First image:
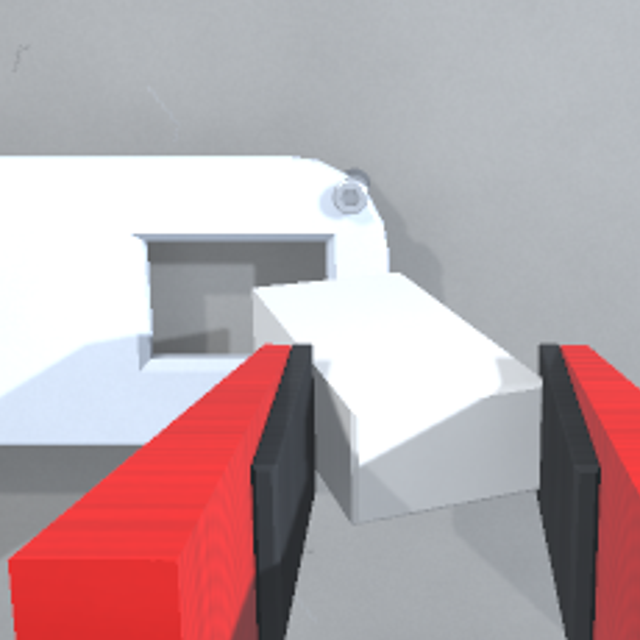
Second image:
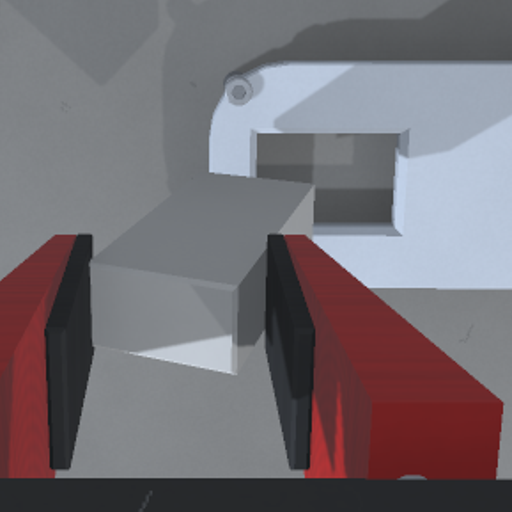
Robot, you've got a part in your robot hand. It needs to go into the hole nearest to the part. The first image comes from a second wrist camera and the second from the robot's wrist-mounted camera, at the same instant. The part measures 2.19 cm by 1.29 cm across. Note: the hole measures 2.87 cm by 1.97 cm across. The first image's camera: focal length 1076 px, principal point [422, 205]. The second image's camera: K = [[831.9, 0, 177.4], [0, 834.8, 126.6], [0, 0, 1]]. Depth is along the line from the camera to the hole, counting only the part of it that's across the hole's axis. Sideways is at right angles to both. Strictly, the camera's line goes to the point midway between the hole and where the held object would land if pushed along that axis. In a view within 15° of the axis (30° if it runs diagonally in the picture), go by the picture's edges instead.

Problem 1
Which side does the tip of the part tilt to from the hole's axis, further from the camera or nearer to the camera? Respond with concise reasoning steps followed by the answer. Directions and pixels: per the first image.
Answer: Tip at [327, 321]
30 mm back along its center line: [397, 395]
If it were straight, that would be at [304, 405]
The difference has a component of 36.3 px nearer to the camera
At about 7.86 px/mm, that's 36.3 / 7.86 = 4.6 mm
Its back end leans asin(4.6 / 30) = 9° that way, so its tip points further from the camera
So: further

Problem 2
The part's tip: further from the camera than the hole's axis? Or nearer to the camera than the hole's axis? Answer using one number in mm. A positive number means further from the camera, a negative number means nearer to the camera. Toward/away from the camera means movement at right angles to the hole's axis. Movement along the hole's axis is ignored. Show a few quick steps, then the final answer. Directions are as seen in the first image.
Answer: The first image: tip at [327, 321], hole at [235, 304]
The second image: tip at [256, 209], hole at [327, 182]
Let g be the gap along the axis, d the offset away from the first image's camera, and s the offset to the right in the first image
s ≈ 13.7 mm
In the first image it looks -3.8 mm out along the axis: 0.36 g + 0.93 d - 0.1 s = -3.8
In the second image it looks -2.2 mm out along the axis: 0.34 g - 0.55 d - 0.76 s = -2.2
Solving: g = 12.3 mm, d = -7.4 mm
So: -7.4

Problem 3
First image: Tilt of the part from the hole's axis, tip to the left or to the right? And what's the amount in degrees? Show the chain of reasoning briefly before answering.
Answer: Tip at [327, 321]
30 mm back along its center line: [397, 395]
If it were straight, that would be at [304, 405]
The difference has a component of 82.5 px to the right
At about 8.36 px/mm, that's 82.5 / 8.36 = 9.9 mm
Its back end leans asin(9.9 / 30) = 19° that way, so its tip points to the left
So: left, 19 degrees
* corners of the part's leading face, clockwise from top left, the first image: [255, 290], [394, 275], [394, 350], [258, 368]
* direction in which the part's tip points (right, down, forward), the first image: [-0.36, -0.20, 0.91]
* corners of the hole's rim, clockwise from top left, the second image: [257, 135], [401, 135], [396, 229], [255, 228]
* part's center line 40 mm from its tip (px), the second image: [178, 297]
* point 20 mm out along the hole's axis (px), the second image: [347, 215]
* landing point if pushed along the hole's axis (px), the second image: [250, 189]
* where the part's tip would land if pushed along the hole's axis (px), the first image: [334, 295]
